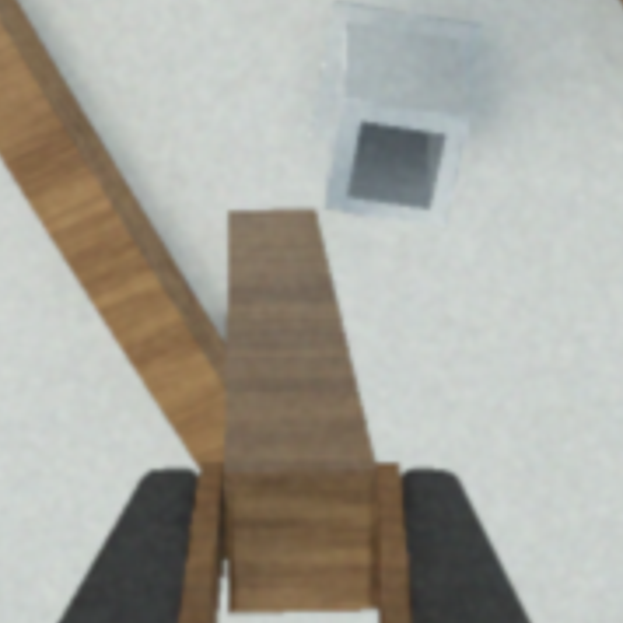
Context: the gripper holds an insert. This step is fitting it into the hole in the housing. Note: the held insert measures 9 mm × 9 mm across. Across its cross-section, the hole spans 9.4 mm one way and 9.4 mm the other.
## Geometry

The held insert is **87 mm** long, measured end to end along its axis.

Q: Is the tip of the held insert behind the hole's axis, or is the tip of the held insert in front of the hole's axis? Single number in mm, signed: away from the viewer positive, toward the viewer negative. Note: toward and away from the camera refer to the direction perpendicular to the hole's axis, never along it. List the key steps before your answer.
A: Tip at (272, 251), hole at (396, 166)
Gap along the axis ≈ 13.4 mm
Pushed straight in, it lands at (278, 192)
Its miss has a component of 31.8 px away from the viewer
Scale that way ≈ 8.19 px/mm
Offset = 31.8 / 8.19 = 3.9 mm
Answer: 3.9

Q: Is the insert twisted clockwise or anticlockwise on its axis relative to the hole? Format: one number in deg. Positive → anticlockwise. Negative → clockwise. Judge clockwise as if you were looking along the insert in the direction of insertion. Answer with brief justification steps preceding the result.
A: Across its tip, its midline runs from (234, 251) to (311, 250)
Matched to the hole, that would run from (234, 245) to (310, 256)
So it's rolled about 9° anticlockwise
Answer: 9

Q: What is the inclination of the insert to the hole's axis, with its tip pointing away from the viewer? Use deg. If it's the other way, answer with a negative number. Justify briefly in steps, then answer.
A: If it were straight, the insert would be seen about 29° from end-on
It's seen about 12° from end-on
Its rear end leans 29 - 12 = 17° toward the viewer, so its tip points away from the viewer
Answer: 17

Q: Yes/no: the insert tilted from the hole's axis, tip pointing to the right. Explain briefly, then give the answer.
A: Tip at (272, 251)
50 mm back along its center line: (285, 379)
If it were straight, that would be at (241, 546)
The difference has a component of 38.3 px to the right
At about 12.6 px/mm, that's 38.3 / 12.6 = 3.0 mm
Its rear end leans asin(3.0 / 50) = 3° that way, so its tip points to the left
Answer: No

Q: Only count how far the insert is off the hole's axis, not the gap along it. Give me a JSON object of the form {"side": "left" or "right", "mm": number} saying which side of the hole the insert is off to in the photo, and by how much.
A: {"side": "left", "mm": 12.6}

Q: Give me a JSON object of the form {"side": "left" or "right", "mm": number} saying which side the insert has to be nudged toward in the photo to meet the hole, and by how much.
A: {"side": "right", "mm": 12.6}
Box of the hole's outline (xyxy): [346, 120, 446, 210]
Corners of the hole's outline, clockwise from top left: (360, 120), (446, 134), (430, 210), (346, 197)
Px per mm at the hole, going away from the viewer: 8.3
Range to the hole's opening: 20.8 cm
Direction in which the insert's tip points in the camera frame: [-0.05, -0.13, 0.99]
